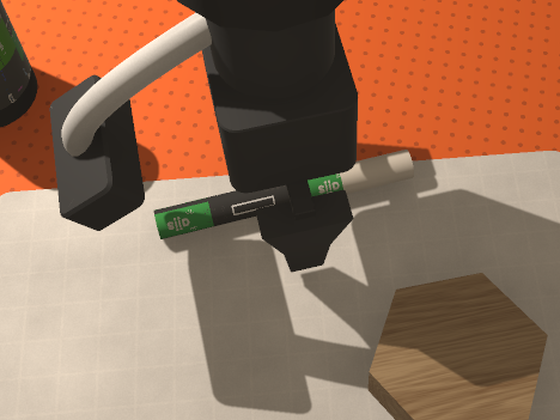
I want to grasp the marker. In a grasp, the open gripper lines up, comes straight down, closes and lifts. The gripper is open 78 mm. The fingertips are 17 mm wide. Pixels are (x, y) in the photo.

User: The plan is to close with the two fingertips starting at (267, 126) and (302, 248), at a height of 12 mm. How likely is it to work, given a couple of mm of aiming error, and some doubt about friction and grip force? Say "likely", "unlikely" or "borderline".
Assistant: borderline
